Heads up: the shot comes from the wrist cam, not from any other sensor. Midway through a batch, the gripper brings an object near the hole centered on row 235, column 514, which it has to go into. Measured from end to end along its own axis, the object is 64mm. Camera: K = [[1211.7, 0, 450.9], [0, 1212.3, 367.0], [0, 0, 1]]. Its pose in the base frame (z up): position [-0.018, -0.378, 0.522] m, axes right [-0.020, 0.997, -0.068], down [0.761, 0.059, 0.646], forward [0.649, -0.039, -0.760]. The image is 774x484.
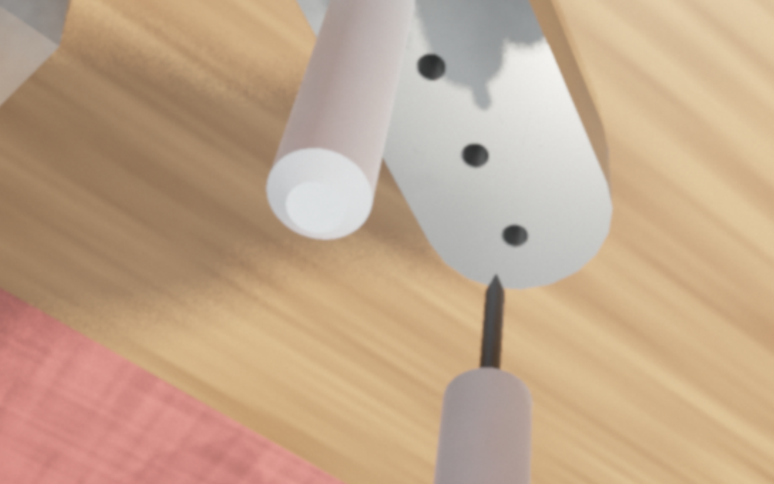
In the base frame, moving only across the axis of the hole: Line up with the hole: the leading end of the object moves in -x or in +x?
+x
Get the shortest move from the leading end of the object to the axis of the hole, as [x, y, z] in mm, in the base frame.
[10.7, 2.0, 0.0]
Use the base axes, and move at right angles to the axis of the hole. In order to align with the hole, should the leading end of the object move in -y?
No
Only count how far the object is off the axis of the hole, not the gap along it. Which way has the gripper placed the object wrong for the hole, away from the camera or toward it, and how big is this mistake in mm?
Toward the camera, 10.7 mm.
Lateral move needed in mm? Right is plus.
2.0 mm
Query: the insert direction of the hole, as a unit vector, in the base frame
[0.00, 0.00, -1.00]
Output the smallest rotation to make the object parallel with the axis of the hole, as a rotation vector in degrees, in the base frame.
[0, 0, 0]
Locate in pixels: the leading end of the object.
x=496, y=275
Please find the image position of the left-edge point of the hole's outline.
x=502, y=235
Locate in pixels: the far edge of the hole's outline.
x=514, y=246
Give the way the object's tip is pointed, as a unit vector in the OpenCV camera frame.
[0.07, -0.65, 0.76]
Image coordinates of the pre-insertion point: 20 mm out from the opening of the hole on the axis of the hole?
x=510, y=328
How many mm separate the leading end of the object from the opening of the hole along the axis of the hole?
23.9 mm
